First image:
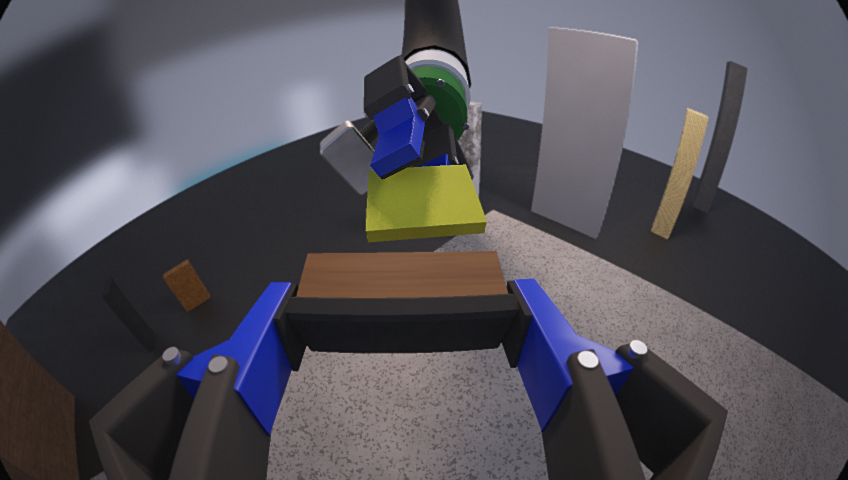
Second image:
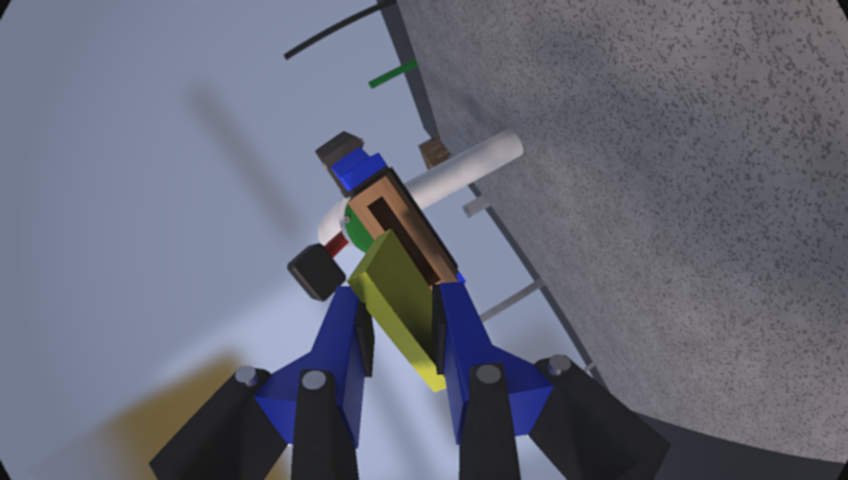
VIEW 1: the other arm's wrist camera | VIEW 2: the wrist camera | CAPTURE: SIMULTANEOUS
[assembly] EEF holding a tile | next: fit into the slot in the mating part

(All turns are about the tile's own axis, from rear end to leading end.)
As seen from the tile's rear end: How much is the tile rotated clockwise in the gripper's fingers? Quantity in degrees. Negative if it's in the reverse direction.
-30.3
